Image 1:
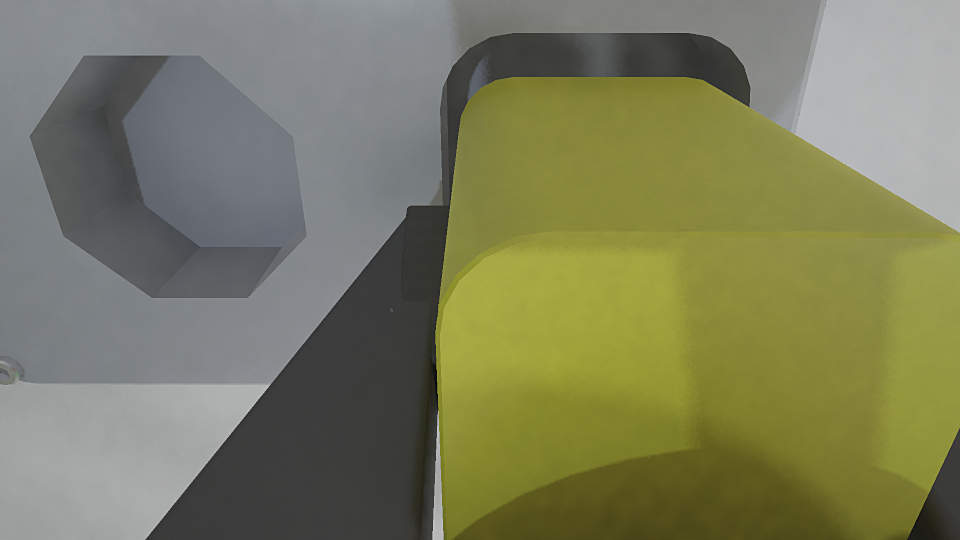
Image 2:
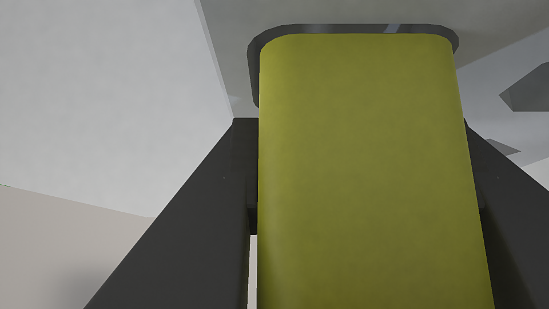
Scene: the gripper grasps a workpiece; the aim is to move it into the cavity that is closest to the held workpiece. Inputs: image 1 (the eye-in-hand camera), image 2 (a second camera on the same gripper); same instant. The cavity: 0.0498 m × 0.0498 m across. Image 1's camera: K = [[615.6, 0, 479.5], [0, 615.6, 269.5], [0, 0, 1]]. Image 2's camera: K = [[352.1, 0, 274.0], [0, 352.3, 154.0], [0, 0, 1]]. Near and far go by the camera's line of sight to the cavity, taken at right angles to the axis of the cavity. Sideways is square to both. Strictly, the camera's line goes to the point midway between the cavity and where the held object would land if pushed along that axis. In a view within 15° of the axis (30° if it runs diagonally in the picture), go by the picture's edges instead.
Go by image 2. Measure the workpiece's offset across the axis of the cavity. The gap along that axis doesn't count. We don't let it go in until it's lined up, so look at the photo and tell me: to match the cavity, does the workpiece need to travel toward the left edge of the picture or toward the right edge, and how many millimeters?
Toward the left edge, 0.7 mm
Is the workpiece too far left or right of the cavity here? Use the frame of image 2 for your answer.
right
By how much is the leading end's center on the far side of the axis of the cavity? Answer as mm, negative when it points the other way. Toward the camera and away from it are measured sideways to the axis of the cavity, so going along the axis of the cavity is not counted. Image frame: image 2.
-2.8
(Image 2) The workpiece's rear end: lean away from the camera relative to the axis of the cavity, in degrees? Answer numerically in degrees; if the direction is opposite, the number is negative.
0
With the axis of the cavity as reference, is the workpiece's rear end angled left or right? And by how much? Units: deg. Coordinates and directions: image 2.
0 deg
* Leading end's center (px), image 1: x=587, y=208
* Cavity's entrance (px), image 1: x=588, y=188
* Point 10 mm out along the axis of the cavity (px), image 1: x=597, y=210
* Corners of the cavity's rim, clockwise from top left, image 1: x=437, y=33, x=764, y=33, x=708, y=312, x=446, y=312
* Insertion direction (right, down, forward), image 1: [0.00, -0.46, 0.89]
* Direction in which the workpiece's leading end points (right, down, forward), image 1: [0.00, -0.46, 0.89]
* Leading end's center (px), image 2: x=343, y=82
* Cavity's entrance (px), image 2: x=340, y=80
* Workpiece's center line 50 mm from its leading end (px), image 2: x=355, y=281
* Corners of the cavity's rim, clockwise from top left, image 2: x=242, y=23, x=480, y=23, x=399, y=115, x=255, y=115
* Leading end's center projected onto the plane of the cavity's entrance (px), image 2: x=342, y=75
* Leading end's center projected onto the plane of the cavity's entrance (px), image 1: x=585, y=204
